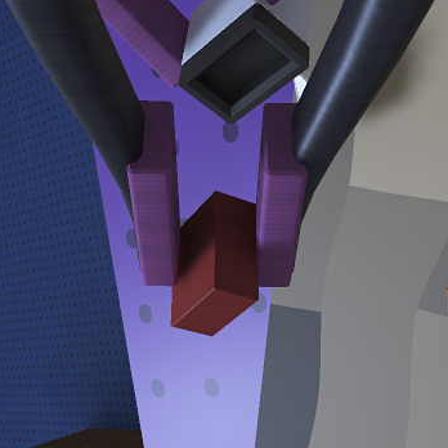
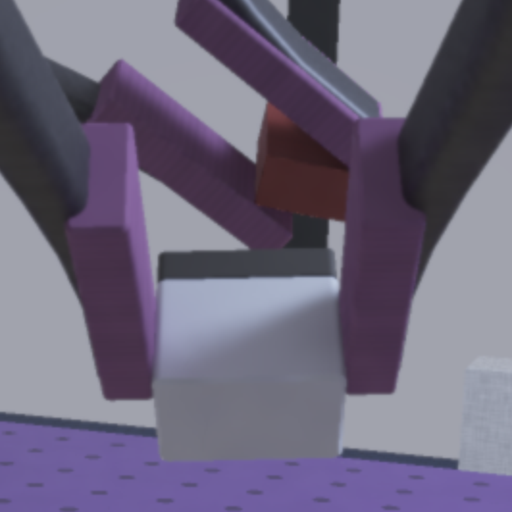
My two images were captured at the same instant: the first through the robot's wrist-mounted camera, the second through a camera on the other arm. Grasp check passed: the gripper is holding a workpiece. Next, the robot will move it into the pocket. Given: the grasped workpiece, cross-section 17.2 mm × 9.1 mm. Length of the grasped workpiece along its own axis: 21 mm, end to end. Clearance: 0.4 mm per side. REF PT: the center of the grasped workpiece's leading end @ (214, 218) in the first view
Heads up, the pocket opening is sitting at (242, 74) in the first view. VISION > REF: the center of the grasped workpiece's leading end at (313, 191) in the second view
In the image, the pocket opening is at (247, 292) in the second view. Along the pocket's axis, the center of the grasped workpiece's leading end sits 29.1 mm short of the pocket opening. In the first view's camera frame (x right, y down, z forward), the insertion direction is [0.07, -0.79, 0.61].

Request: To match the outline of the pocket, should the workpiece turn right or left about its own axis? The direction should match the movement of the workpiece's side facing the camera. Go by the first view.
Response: right
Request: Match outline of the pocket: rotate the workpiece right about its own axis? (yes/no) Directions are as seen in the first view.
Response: yes
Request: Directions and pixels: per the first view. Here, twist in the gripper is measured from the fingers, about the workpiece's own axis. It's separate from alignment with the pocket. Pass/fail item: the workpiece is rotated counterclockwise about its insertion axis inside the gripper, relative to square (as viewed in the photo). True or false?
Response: False
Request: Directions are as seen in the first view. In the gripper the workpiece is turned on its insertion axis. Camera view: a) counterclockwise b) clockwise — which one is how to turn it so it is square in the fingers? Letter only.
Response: a
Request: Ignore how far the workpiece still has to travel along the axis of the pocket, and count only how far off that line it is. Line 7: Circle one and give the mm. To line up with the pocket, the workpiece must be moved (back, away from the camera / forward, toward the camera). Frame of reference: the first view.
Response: Forward, toward the camera, 12.1 mm
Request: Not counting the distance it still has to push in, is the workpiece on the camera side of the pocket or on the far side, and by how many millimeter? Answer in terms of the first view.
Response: On the far side, 12.1 mm.
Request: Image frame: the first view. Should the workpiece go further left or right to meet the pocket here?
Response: right
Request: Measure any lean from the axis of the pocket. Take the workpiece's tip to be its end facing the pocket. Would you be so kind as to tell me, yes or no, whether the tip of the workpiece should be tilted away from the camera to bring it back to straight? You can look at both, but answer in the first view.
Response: Yes
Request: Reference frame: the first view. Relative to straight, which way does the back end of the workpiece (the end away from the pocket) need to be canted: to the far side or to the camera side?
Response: Camera side
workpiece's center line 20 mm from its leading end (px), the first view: (213, 309)
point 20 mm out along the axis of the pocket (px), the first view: (234, 142)
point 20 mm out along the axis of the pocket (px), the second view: (245, 200)
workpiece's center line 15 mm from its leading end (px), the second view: (312, 145)
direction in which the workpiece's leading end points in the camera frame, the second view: [-0.02, 0.64, -0.77]
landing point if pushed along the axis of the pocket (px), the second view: (323, 321)
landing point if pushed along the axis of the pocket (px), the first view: (227, 117)
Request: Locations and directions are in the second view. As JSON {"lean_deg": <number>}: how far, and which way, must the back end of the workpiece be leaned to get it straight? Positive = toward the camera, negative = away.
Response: {"lean_deg": 9.0}
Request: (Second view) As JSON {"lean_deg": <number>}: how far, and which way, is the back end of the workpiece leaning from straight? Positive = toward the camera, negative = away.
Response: {"lean_deg": -9.0}
